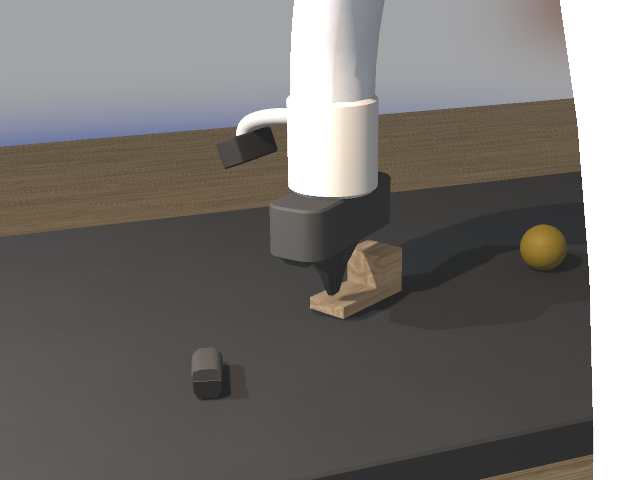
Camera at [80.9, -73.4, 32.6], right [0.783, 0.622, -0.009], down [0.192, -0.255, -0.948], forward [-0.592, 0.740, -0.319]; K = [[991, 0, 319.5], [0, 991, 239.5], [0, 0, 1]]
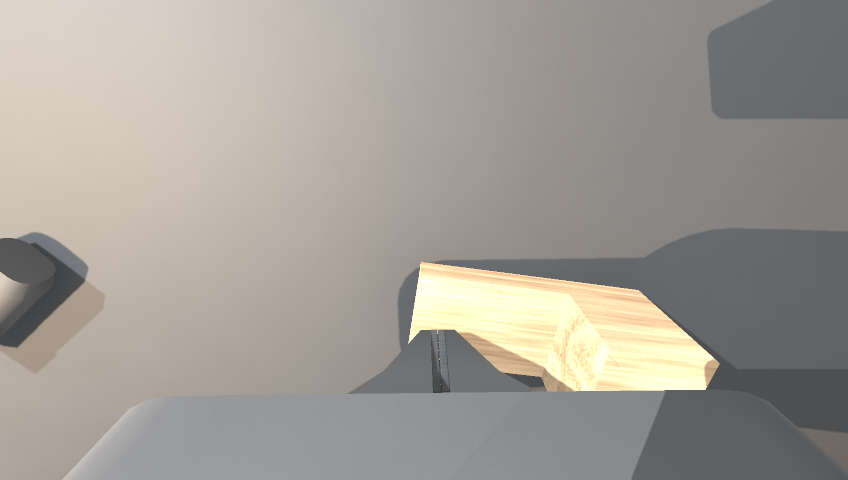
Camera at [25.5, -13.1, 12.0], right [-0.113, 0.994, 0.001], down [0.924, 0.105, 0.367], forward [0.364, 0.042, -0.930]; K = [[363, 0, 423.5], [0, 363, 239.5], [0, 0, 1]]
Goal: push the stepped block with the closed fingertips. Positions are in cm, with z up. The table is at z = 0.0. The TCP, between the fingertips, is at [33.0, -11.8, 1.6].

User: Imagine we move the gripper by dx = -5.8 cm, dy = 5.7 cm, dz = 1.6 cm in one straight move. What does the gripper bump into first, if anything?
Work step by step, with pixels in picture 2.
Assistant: Path of the gripper's tip: [437, 334] to [692, 203]
Height above the table: 1.6 cm to 3.1 cm
Nothing is in the way.
Answer: Nothing

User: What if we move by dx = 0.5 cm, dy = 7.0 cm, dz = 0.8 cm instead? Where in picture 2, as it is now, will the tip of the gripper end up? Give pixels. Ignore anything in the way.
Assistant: [640, 380]

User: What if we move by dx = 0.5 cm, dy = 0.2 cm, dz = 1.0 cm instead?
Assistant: [443, 367]

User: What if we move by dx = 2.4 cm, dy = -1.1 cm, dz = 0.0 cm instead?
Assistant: [399, 386]
